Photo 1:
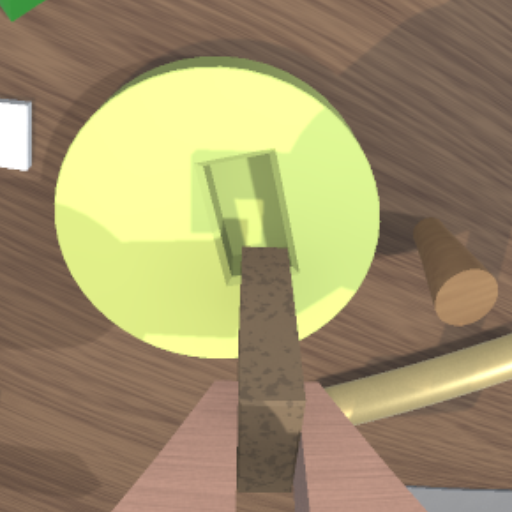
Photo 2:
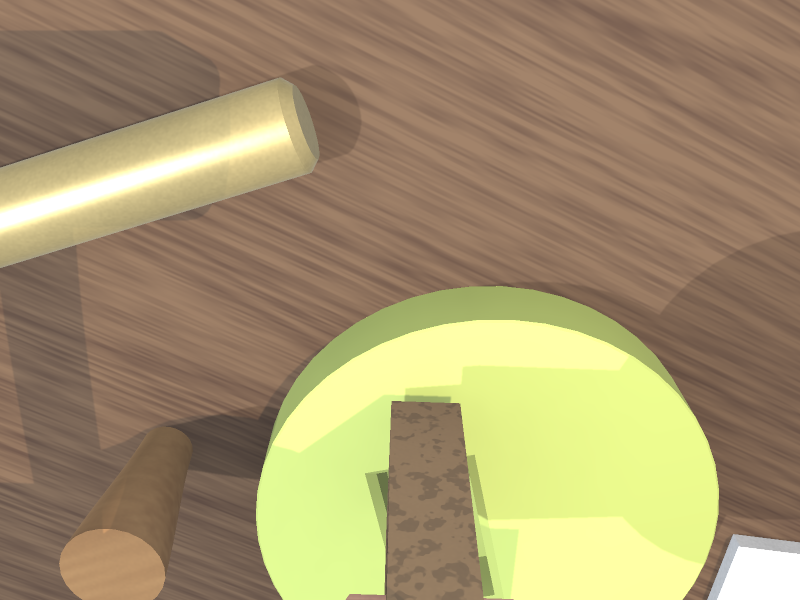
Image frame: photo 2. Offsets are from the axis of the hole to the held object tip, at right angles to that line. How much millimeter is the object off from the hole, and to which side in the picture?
2.7 mm to the left
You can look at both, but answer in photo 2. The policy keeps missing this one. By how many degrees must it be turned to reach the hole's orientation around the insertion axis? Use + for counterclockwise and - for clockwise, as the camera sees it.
14°
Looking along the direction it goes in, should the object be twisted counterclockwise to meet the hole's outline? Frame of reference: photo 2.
Yes.
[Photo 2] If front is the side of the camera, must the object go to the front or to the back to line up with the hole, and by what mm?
To the back, 22.4 mm.
